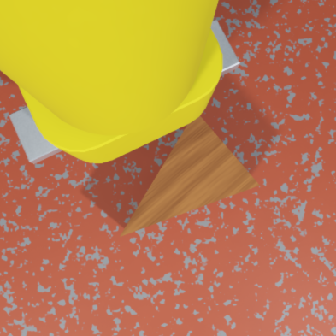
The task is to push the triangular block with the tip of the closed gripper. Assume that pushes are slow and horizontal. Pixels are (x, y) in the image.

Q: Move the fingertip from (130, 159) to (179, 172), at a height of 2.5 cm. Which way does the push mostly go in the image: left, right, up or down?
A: right

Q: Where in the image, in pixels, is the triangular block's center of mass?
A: (189, 179)

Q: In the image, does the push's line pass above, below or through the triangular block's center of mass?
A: Through it

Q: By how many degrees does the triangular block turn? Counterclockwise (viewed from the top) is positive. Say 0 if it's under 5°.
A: 0
